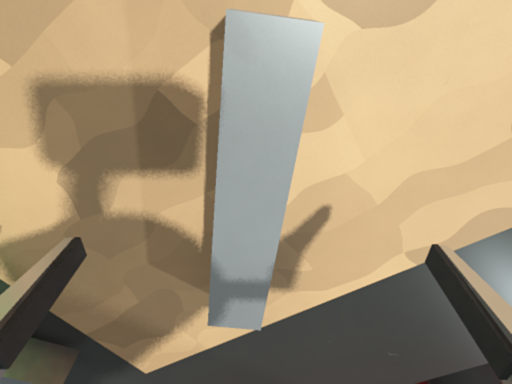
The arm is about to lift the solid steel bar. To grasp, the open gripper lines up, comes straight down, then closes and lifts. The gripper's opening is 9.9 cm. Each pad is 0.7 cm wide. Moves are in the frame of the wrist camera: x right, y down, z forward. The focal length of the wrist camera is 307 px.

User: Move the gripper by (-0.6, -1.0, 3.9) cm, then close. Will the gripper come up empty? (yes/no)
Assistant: no

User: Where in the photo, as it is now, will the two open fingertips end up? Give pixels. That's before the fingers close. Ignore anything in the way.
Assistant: (121, 204) and (359, 209)

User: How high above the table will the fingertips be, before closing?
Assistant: 1.3 cm

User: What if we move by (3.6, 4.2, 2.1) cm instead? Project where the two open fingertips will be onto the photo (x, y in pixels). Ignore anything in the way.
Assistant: (217, 353) and (495, 359)

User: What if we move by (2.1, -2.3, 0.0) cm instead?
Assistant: (158, 167) and (501, 174)
